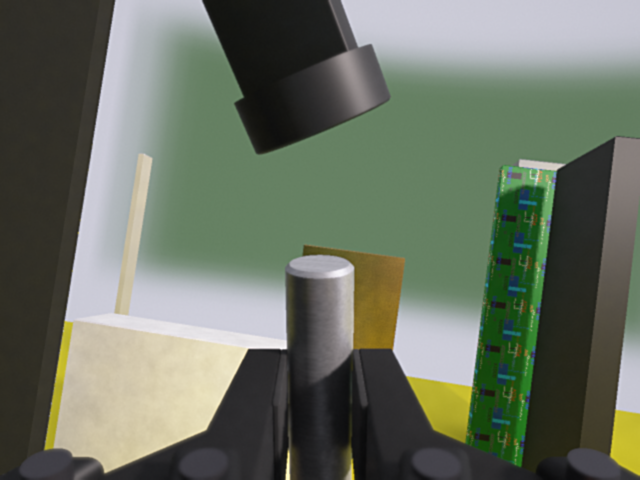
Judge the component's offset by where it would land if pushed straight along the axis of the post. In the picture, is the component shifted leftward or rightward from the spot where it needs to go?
It's shifted rightward.
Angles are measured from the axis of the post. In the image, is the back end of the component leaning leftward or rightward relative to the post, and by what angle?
Leftward, 22°
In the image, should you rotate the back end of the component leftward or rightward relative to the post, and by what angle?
Rightward, 22°
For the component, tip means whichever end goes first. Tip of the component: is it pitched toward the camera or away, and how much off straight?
Away, 2°
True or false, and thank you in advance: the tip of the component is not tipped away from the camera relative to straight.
False
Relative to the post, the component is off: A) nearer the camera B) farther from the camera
B
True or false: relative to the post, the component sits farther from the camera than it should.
True
